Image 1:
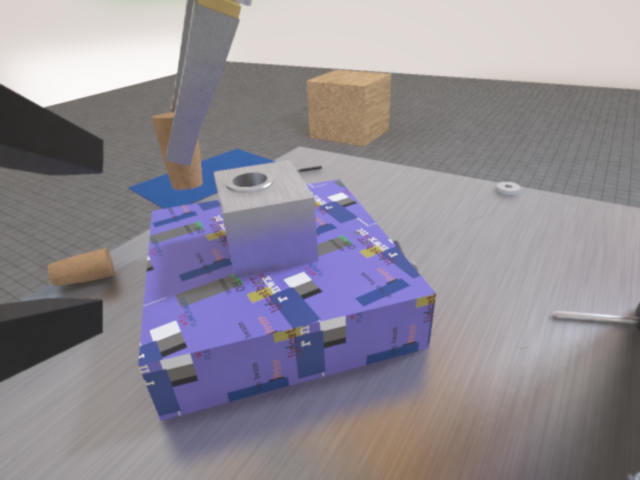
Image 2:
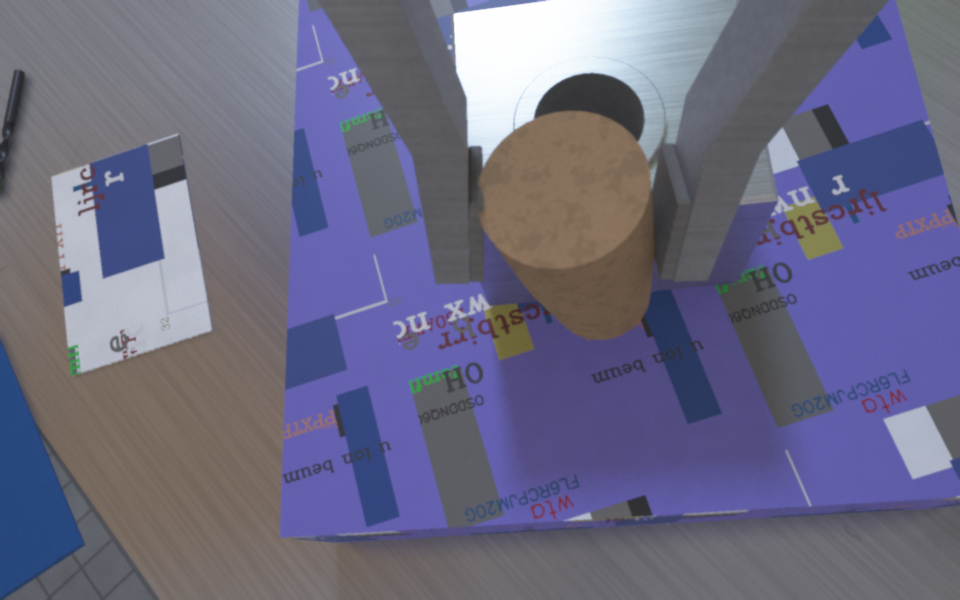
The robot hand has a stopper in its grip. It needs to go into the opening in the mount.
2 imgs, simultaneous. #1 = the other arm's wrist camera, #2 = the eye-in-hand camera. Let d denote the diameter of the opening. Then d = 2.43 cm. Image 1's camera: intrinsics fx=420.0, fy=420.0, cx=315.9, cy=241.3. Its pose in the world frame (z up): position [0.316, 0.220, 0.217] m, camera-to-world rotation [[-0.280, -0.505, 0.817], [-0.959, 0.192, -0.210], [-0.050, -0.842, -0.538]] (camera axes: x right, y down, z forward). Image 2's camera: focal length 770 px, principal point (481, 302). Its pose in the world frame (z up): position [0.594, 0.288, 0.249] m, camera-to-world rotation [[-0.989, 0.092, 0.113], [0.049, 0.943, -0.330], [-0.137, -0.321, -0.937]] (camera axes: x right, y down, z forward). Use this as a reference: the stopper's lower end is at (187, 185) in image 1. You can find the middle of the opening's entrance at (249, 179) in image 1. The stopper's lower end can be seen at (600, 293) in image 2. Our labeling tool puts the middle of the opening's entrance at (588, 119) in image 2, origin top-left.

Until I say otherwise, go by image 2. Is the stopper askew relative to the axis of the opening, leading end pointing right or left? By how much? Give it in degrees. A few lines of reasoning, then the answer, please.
Leading end at (600, 293)
30 mm back along its center line: (577, 231)
If it were straight, that would be at (601, 231)
The difference has a component of 24.5 px left
At about 6.21 px/mm, that's 24.5 / 6.21 = 3.9 mm
Its back end leans asin(3.9 / 30) = 7° that way, so its leading end points right
Answer: Right, 7°
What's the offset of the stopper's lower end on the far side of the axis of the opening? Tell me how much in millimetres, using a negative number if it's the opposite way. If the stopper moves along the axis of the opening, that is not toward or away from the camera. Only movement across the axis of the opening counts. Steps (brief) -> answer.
Image 2: leading end at (600, 293), opening at (588, 119)
Image 1: leading end at (187, 185), opening at (249, 179)
Let g be the gap along the axis, d the offset away from image 2's camera, and s the offset to the right in image 2
s ≈ 2.5 mm
In image 2 it looks -33.6 mm out along the axis: 0.53 g + 0.85 d - 0.01 s = -33.6
In image 1 it looks 1.4 mm out along the axis: 0.92 g - 0.4 s = 1.4
Solving: g = 2.6 mm, d = -41.1 mm
Answer: -41.1
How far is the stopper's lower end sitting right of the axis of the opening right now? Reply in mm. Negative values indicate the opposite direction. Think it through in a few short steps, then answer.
Leading end at (600, 293), opening at (588, 119)
Gap along the axis ≈ 2.5 mm
Pushed straight in, it lands at (600, 297)
Its miss has a component of 11.8 px right
Scale that way ≈ 4.8 px/mm
Offset = 11.8 / 4.8 = 2.5 mm
Answer: +2.5
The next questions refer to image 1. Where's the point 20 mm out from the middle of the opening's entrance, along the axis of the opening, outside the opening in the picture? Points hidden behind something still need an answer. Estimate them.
(245, 151)
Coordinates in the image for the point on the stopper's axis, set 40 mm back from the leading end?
(175, 123)
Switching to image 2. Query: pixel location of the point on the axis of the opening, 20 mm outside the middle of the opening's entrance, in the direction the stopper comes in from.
(587, 64)
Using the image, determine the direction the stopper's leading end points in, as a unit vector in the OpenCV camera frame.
[0.27, 0.33, 0.91]
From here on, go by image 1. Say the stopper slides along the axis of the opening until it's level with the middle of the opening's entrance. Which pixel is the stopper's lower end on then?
(188, 188)
